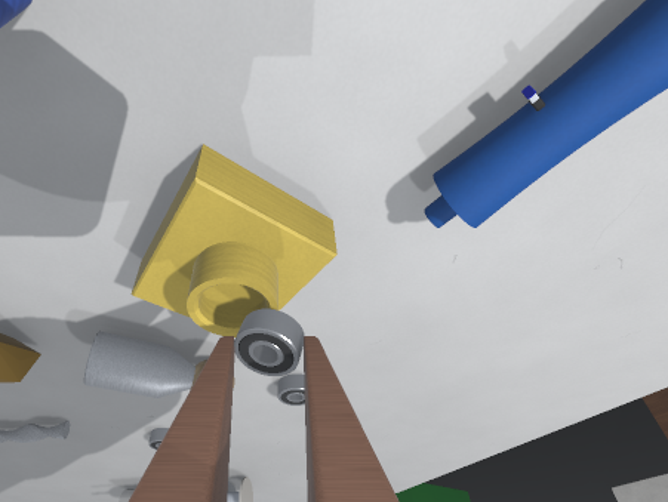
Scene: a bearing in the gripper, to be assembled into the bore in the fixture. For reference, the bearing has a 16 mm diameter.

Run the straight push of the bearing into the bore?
Not yet. Tilt the bearing's back end 14° right and 8° away from the camera, pivoting on its leading end. Move the bearing 10.2 mm left and 4.1 mm towards the camera. Then guide it straight in.
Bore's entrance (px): (232, 310)
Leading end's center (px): (273, 333)
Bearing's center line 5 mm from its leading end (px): (267, 348)
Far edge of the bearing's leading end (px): (269, 355)
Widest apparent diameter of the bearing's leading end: 65 px
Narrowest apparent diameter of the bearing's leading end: 45 px
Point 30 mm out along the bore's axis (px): (221, 425)
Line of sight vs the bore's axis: 50°
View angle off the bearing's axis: 46°
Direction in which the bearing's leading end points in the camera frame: [0.25, -0.66, 0.70]
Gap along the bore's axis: 3.4 mm
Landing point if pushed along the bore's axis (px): (273, 323)
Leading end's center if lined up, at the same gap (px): (231, 321)
